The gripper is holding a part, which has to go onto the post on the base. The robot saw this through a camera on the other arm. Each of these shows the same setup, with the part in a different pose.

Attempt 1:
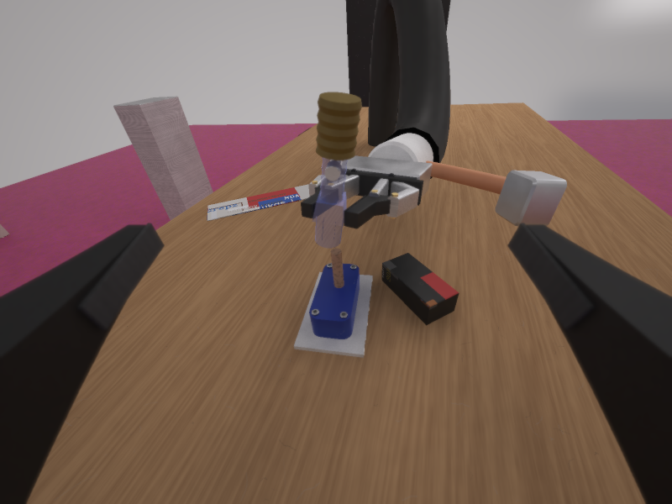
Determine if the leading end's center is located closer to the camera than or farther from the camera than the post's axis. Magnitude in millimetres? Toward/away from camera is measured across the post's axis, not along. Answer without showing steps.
Closer, 7.2 mm
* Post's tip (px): (336, 251)

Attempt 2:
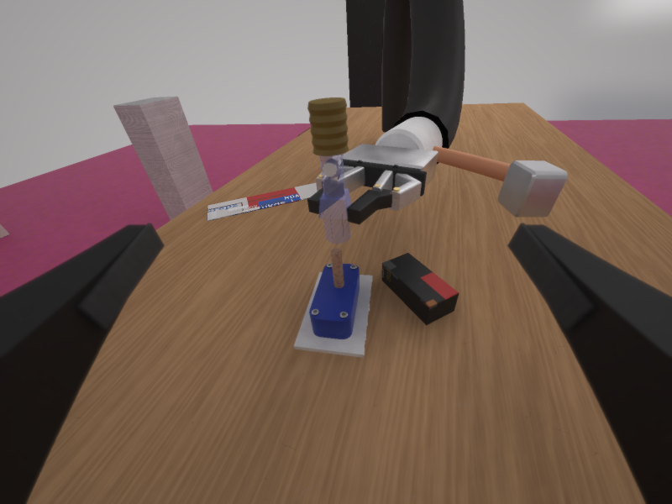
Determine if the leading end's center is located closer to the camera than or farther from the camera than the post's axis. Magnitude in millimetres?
Farther, 2.9 mm
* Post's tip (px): (336, 251)
